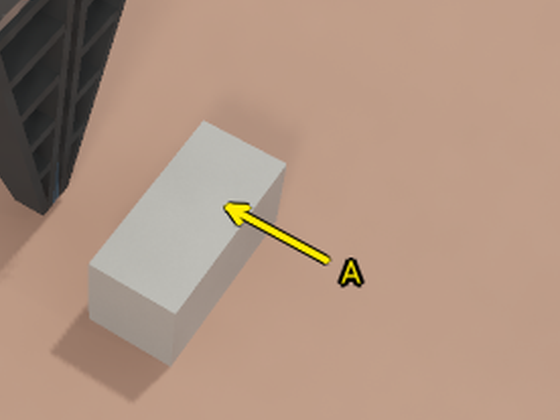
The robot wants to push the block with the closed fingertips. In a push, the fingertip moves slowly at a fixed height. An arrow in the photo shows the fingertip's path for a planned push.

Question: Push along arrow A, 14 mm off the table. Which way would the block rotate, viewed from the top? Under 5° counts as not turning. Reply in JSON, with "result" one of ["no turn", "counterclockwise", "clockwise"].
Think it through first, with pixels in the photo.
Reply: The push goes from [326, 260] to [229, 207].
In the photo, it goes mostly left.
The center of mass is at [187, 241]. Projected to the push's height, it's at [188, 235].
The push's line passes above the center of mass.
Pushing left, above the center of mass, turns it counterclockwise.
Answer: {"result": "counterclockwise"}
